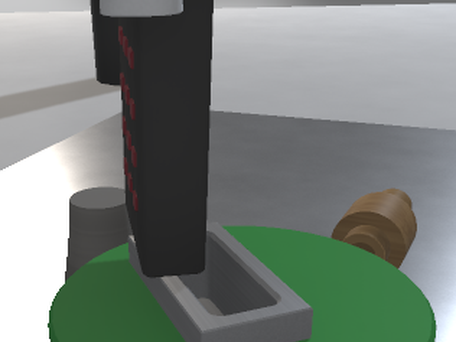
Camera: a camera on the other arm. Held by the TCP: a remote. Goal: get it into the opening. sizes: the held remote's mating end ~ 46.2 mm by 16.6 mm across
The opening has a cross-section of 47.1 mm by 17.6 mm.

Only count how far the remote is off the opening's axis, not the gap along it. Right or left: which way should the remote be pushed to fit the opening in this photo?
It should be pushed to the right.
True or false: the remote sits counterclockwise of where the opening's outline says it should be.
False.
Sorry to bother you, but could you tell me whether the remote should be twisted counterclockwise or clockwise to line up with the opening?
Counterclockwise
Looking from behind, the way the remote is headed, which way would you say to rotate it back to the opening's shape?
Counterclockwise.
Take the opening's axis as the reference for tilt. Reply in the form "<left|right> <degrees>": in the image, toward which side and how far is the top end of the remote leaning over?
right 2
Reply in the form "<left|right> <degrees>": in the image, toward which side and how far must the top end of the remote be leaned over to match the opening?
left 2
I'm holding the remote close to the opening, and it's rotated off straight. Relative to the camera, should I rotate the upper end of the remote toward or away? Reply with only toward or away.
away
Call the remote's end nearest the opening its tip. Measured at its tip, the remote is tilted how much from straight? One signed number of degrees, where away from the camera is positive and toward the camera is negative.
+4°
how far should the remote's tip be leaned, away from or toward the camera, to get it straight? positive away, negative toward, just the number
-4°
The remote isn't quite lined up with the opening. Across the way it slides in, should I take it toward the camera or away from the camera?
toward
